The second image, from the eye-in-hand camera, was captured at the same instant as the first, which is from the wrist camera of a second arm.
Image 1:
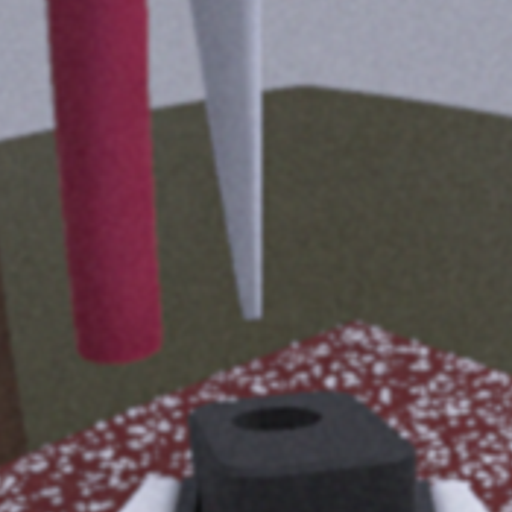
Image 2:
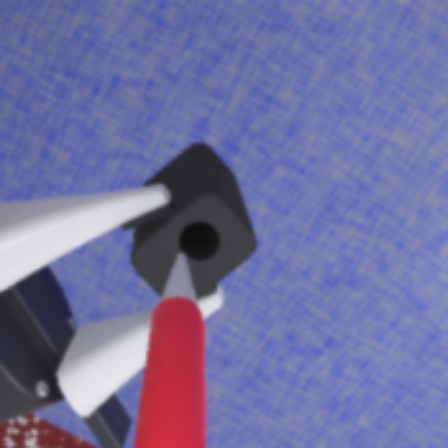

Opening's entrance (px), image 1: [276, 418]
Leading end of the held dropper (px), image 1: [252, 316]
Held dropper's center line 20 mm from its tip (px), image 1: [237, 149]
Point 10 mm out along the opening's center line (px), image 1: [273, 341]
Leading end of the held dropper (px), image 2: [181, 256]
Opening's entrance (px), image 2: [199, 241]
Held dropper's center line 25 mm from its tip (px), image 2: [179, 284]
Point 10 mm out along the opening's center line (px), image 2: [200, 251]
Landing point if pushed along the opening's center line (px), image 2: [180, 242]
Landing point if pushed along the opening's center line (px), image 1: [258, 429]
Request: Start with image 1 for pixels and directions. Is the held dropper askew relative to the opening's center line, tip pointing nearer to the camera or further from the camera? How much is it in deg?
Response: 0°
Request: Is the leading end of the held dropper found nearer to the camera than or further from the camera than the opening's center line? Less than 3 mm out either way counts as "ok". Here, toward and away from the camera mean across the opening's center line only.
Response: Nearer
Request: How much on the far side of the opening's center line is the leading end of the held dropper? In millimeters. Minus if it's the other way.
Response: -4.7
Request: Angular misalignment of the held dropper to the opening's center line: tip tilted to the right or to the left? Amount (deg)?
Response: 3° right
